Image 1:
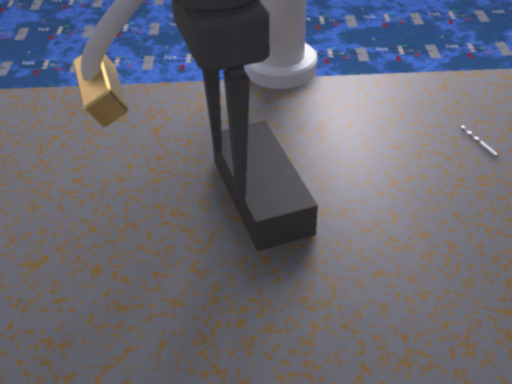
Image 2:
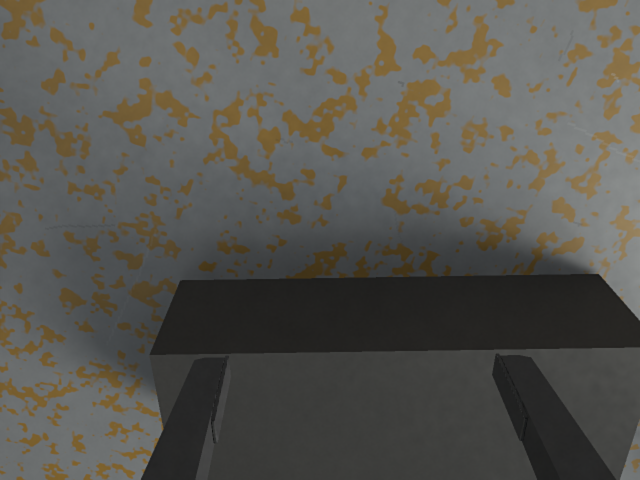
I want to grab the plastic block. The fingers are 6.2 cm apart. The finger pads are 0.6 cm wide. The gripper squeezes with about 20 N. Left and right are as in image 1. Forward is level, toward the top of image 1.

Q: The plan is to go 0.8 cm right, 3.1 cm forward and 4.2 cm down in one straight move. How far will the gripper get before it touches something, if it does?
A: About 1.8 cm
